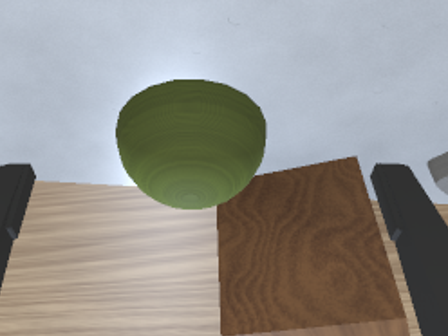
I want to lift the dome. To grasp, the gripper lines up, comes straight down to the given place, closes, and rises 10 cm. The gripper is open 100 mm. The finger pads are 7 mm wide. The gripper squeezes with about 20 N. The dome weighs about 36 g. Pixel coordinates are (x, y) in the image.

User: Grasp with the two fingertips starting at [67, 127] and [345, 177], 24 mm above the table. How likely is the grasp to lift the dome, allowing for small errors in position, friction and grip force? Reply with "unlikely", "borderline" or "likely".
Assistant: unlikely
